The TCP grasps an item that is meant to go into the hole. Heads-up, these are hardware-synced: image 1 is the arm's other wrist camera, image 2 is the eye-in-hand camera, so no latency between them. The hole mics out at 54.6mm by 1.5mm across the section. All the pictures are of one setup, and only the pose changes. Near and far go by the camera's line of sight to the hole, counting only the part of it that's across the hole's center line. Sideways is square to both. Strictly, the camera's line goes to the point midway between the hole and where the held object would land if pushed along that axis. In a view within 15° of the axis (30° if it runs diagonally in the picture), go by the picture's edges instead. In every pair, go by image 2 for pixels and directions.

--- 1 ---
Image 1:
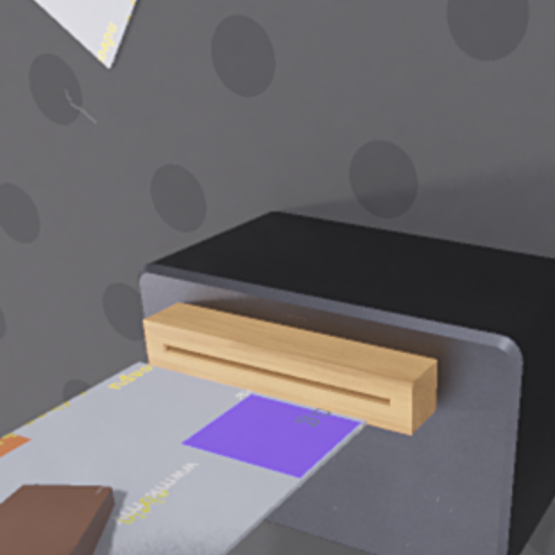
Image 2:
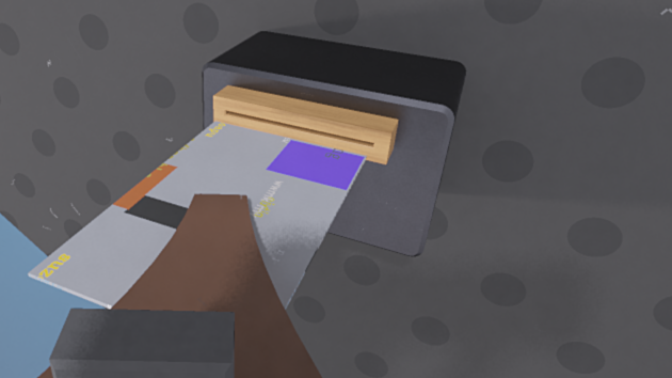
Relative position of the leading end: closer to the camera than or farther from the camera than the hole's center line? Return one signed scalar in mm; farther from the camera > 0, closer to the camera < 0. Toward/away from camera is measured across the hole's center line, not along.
0

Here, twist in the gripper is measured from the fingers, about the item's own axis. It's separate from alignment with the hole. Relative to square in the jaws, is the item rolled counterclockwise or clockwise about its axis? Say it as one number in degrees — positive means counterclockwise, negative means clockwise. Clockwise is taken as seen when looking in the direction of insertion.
0

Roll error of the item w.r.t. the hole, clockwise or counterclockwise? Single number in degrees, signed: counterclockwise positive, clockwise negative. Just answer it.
0

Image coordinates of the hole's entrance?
[295, 128]

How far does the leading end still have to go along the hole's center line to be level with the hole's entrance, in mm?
8 mm

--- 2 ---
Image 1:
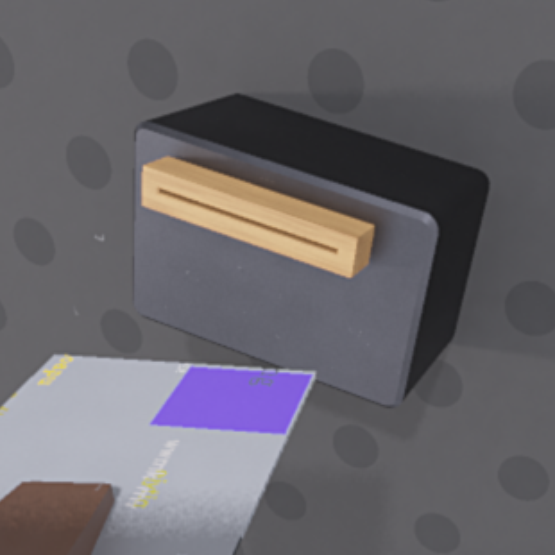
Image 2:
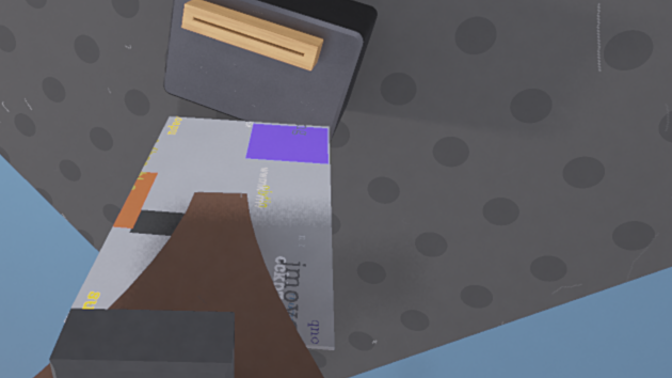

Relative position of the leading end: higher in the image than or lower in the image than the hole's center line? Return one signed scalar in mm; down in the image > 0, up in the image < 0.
7

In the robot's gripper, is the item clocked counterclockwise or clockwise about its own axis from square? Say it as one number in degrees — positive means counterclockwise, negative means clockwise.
1

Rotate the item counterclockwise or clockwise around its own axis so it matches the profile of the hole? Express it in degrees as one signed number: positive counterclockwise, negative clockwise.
-11

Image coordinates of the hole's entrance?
[247, 36]

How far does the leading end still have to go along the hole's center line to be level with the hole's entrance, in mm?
69 mm

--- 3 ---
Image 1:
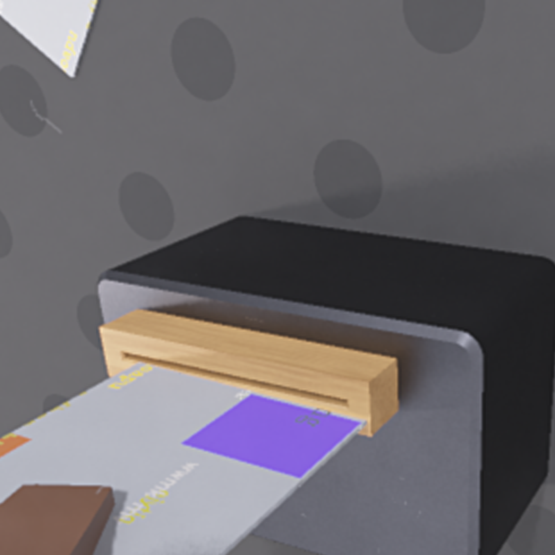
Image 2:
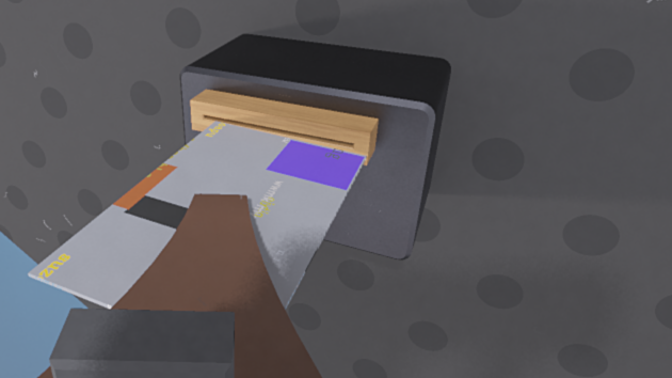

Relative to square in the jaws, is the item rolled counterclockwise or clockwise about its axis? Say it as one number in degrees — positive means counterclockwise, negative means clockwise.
0

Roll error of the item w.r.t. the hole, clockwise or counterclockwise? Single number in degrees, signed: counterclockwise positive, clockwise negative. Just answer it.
-2

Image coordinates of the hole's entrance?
[274, 131]

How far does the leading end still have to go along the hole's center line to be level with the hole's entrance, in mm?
1 mm

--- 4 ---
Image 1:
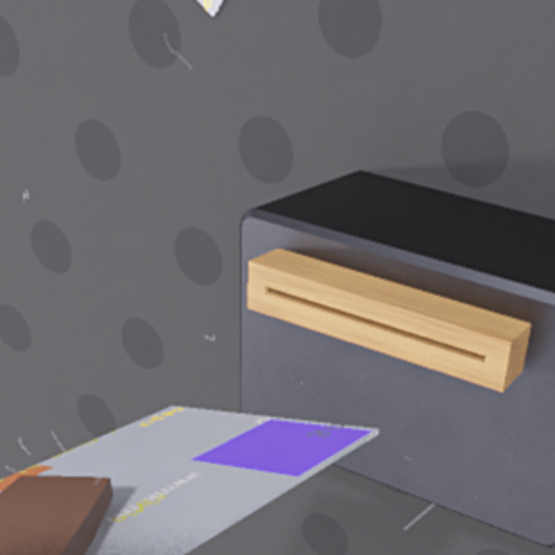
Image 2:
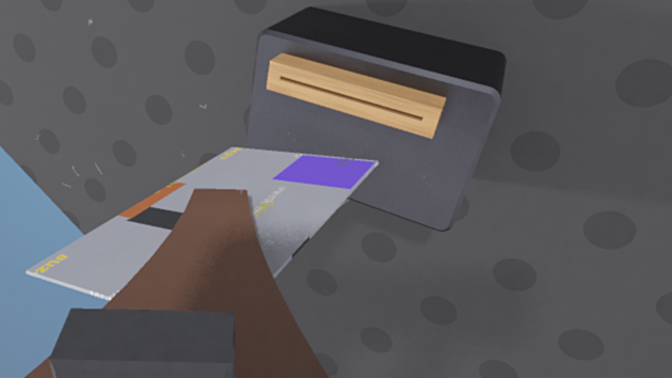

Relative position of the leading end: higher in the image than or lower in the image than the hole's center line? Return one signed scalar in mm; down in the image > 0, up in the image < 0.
11

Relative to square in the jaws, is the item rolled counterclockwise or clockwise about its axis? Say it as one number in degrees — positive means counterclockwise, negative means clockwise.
12

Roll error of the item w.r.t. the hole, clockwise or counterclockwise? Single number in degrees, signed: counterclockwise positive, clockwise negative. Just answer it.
16

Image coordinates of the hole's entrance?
[347, 98]

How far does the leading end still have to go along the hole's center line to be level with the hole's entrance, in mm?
29 mm

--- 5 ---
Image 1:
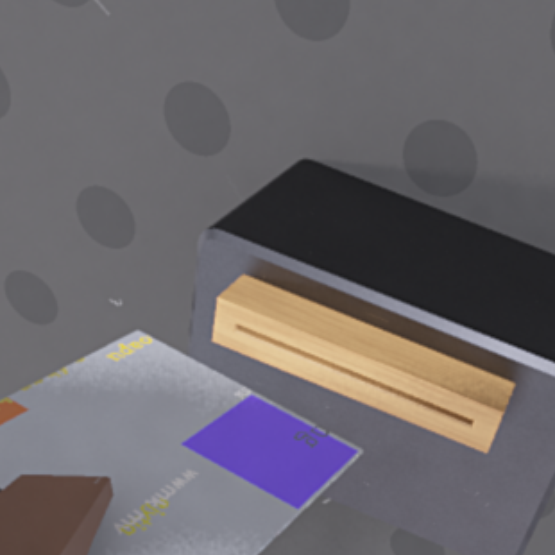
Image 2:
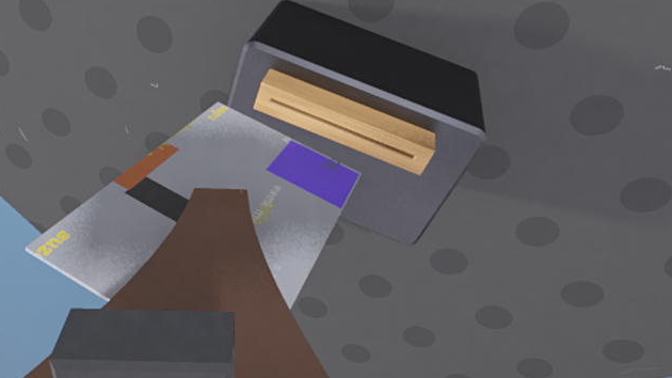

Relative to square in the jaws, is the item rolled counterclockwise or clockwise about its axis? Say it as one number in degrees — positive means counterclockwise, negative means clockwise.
-15

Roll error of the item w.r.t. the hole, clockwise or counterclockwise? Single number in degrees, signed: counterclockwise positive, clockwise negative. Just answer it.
1

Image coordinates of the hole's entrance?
[341, 129]

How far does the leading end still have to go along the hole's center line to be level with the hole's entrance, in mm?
16 mm
